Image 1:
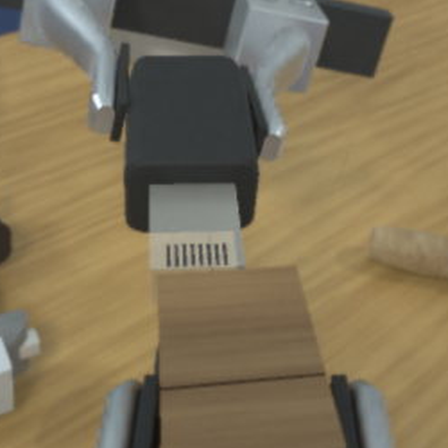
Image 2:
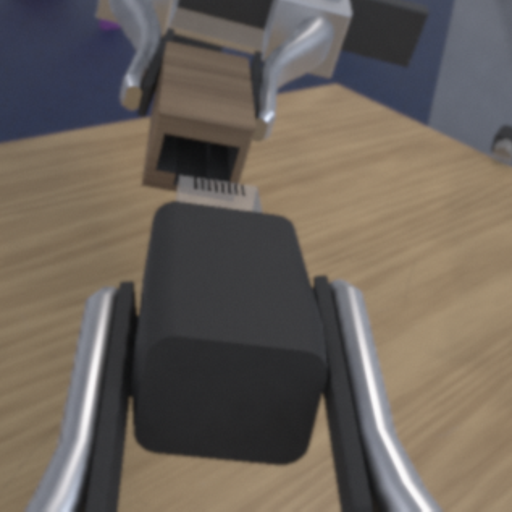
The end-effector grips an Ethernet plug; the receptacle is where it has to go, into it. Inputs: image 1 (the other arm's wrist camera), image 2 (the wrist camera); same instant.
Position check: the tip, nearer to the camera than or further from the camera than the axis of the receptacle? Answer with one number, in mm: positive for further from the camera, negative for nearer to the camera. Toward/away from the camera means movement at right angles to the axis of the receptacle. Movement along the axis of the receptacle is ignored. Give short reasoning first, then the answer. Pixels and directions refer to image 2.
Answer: Image 2: tip at (214, 200), receptacle at (197, 158)
Image 1: tip at (196, 286), receptacle at (227, 318)
Let g be the gap along the axis, d the offset away from image 2's camera, and s the offset to the right in image 2
s ≈ 2.7 mm
In image 2 it looks 6.1 mm out along the axis: 0.57 g + 0.82 d - 0.02 s = 6.1
In image 1 it looks 4.3 mm out along the axis: 0.68 g - 0.7 d + 0.23 s = 4.3
Solving: g = 7.7 mm, d = 2.2 mm
Answer: 2.2

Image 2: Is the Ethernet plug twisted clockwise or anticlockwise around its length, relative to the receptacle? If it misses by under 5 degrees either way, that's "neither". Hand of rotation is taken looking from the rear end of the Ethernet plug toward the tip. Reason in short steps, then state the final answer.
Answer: Across its tip, its midline runs from (176, 195) to (252, 205)
Matched to the receptacle, that would run from (176, 193) to (252, 207)
So it's rolled about 3° anticlockwise
Answer: neither

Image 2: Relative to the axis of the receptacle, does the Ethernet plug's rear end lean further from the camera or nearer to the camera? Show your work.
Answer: If it were straight, the Ethernet plug would be seen about 38° from end-on
It's seen about 27° from end-on
Its rear end leans 38 - 27 = 11° nearer to the camera, so its tip points further from the camera
Answer: Nearer

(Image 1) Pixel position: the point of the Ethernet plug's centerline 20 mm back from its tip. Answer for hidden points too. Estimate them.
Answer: (190, 174)

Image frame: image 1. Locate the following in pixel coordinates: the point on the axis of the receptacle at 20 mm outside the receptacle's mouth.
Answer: (213, 216)

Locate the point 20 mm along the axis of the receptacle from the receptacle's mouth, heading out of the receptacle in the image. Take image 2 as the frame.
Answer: (195, 246)

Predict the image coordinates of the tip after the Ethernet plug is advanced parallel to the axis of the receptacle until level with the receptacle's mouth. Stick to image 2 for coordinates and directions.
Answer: (214, 169)

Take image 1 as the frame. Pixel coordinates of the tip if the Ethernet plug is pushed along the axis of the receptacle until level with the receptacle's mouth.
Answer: (201, 331)

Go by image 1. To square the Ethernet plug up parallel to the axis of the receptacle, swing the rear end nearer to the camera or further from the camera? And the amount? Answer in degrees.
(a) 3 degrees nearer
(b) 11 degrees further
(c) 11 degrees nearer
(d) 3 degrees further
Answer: b

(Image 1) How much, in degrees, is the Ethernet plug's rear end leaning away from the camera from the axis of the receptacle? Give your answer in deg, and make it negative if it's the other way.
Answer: -11
